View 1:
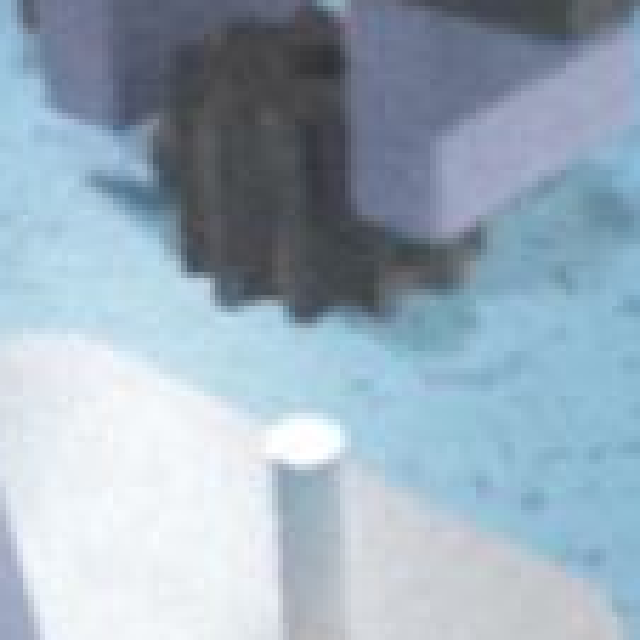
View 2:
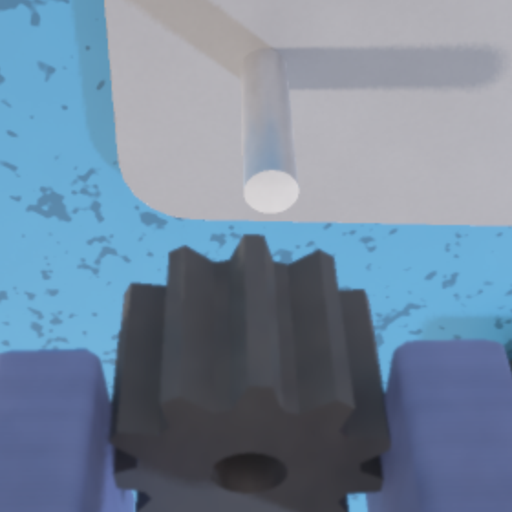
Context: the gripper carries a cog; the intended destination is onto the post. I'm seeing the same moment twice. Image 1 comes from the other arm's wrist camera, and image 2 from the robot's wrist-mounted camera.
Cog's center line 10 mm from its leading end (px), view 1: (326, 125)
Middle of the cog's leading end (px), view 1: (333, 251)
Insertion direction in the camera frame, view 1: [0.02, 0.86, 0.50]
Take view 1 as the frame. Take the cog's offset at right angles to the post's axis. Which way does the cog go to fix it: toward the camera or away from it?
Away from the camera, 1 mm.
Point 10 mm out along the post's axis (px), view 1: (297, 327)
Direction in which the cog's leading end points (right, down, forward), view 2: [-0.02, -0.75, 0.66]
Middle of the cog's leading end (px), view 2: (244, 327)
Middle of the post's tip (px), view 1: (304, 440)
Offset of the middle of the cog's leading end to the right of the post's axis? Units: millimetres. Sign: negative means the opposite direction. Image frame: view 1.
+3
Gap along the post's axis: 17 mm
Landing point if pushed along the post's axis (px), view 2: (241, 201)
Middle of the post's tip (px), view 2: (271, 192)
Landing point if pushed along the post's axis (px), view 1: (343, 447)
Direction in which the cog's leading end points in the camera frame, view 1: [0.03, 0.86, 0.51]
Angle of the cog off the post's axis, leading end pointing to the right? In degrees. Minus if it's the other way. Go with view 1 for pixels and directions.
+0.2
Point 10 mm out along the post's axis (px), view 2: (275, 262)
